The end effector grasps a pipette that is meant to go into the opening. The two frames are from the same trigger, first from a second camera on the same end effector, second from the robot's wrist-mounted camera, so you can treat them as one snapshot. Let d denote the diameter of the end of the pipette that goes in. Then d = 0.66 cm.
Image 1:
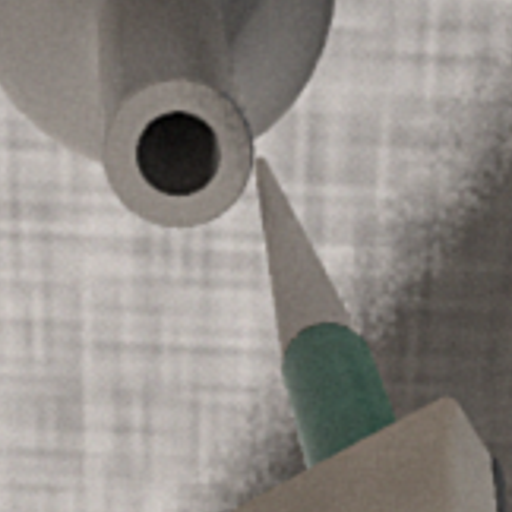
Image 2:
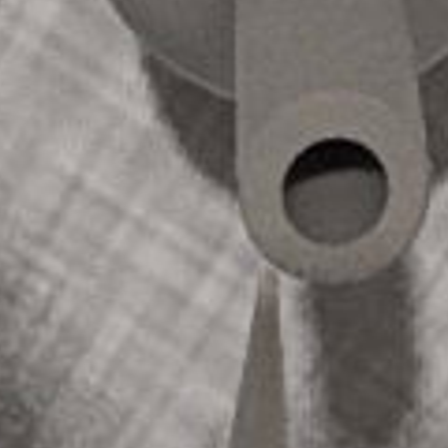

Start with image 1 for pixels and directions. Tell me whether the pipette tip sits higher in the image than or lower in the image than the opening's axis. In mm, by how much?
lower, 1.0 mm
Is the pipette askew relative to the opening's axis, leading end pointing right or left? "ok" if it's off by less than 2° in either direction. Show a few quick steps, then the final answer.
Leading end at (260, 163)
50 mm back along its center line: (323, 355)
If it were straight, that would be at (307, 335)
The difference has a component of 15.7 px right
At about 13.13 px/mm, that's 15.7 / 13.13 = 1.2 mm
Its tail end leans asin(1.2 / 50) = 1° that way, so its leading end points left
Answer: ok
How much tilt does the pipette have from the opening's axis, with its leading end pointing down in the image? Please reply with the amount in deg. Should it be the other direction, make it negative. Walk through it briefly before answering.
Leading end at (260, 163)
50 mm back along its center line: (323, 355)
If it were straight, that would be at (307, 335)
The difference has a component of 20.2 px down in the image
At about 12.72 px/mm, that's 20.2 / 12.72 = 1.6 mm
Its tail end leans asin(1.6 / 50) = 2° that way, so its leading end points up in the image
Answer: -2
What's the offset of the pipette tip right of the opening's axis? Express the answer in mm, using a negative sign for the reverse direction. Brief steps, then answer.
Leading end at (260, 163), opening at (178, 154)
Gap along the axis ≈ 0.2 mm
Pushed straight in, it lands at (260, 162)
Its miss has a component of 81.5 px right
Scale that way ≈ 10.59 px/mm
Offset = 81.5 / 10.59 = 7.7 mm
Answer: 7.7
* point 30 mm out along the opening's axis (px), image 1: (193, 247)
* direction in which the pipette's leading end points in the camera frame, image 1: [-0.12, -0.53, 0.84]
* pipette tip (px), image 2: (268, 275)
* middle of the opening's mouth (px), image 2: (335, 192)
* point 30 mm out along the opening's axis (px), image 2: (350, 369)
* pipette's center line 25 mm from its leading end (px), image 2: (260, 426)
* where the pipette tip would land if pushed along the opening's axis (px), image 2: (268, 274)
